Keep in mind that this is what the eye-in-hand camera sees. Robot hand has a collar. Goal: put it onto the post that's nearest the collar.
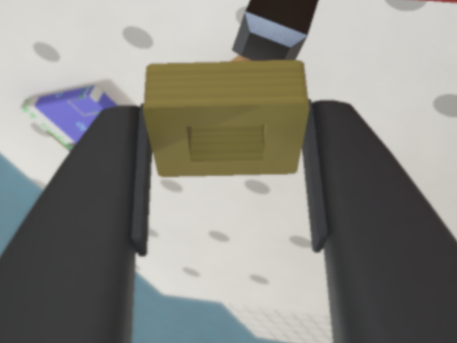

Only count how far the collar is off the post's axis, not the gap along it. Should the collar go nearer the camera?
Yes

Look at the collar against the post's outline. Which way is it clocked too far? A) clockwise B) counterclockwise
B

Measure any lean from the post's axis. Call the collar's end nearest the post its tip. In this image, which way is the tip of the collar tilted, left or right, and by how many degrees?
Left, 19 degrees

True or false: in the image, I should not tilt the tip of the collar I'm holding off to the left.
True

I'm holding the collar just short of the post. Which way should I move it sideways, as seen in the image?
Right.

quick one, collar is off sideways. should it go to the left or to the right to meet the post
to the right
